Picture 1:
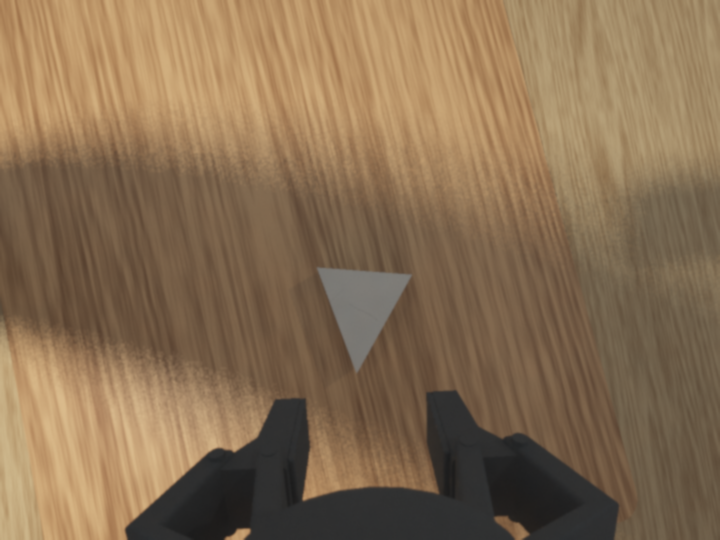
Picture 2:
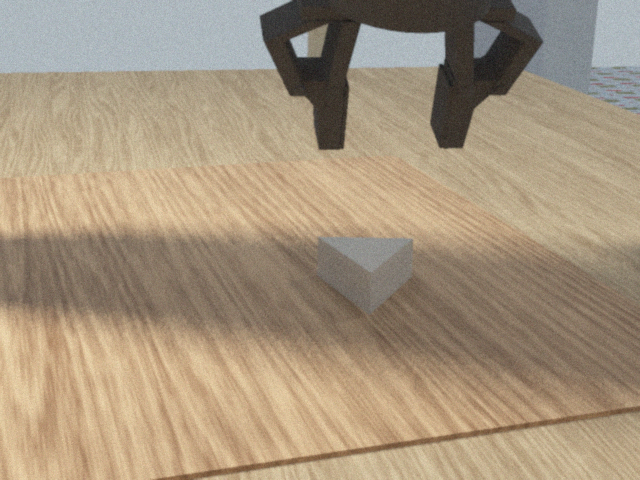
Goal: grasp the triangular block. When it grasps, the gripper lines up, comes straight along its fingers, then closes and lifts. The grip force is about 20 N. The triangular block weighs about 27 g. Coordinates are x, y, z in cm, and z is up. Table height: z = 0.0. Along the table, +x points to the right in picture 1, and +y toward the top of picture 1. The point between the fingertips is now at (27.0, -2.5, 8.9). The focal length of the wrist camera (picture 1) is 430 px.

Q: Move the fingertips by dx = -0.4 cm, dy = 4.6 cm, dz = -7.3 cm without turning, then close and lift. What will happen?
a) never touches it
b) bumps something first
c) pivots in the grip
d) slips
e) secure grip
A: b
